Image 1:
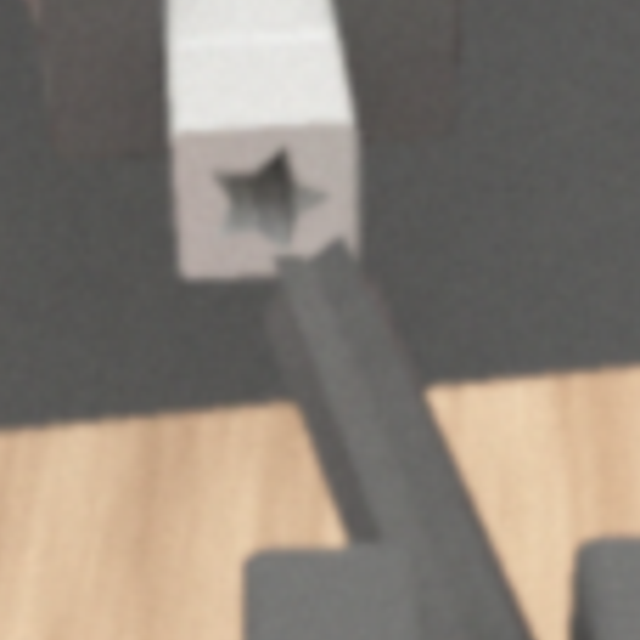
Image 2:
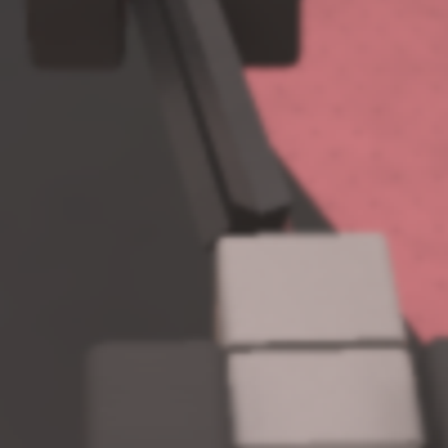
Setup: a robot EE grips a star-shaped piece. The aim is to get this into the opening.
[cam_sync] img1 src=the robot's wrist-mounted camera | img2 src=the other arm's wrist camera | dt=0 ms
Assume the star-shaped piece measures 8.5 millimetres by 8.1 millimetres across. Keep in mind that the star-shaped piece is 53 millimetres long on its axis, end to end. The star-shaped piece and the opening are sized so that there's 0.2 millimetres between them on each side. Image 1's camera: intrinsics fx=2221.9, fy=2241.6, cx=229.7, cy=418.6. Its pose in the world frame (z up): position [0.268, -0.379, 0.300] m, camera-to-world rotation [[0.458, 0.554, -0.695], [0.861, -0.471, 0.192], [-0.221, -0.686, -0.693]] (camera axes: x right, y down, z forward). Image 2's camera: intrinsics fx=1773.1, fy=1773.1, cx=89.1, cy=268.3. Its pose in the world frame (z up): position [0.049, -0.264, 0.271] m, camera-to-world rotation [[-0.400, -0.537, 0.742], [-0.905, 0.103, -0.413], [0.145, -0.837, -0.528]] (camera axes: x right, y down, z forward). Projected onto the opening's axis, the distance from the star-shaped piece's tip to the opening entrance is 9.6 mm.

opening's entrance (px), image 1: (266, 201)
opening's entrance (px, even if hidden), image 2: (299, 298)
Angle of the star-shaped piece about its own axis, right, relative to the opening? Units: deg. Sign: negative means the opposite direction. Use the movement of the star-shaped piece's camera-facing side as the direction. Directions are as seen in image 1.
8
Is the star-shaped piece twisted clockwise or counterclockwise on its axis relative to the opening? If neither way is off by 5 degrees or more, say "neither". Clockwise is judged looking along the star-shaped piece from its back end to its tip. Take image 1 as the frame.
clockwise
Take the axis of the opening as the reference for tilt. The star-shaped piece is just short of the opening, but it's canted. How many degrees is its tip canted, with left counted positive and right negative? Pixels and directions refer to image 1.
+8°
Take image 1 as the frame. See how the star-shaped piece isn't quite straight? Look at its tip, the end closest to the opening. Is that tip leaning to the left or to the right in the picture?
Left
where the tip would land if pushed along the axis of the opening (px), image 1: (306, 211)
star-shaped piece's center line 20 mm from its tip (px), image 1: (387, 456)
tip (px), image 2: (255, 236)
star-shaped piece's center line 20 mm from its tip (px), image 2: (210, 105)
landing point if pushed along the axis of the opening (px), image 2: (262, 309)
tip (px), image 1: (316, 284)
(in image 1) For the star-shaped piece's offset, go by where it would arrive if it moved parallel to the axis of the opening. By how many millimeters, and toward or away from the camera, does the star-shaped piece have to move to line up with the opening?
1.3 mm toward the camera.
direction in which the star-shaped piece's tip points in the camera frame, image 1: [-0.19, -0.59, 0.78]
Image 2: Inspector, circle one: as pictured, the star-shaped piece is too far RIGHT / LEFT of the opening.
Left
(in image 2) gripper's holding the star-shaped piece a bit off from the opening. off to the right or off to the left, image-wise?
to the left
